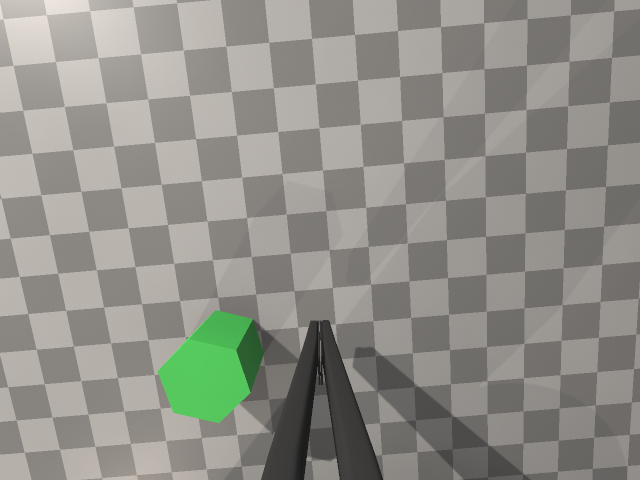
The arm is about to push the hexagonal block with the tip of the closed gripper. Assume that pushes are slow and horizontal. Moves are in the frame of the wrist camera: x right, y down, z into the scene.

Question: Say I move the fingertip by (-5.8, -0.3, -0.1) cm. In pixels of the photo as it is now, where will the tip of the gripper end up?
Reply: (208, 327)

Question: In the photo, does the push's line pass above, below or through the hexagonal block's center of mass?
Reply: Above it

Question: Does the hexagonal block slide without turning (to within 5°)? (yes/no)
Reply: no

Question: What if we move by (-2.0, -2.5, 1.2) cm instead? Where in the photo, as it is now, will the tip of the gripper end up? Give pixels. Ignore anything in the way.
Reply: (283, 282)

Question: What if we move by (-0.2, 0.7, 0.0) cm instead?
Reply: (315, 346)

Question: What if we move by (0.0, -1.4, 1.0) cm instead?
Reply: (320, 301)

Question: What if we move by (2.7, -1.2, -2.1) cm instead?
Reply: (379, 320)
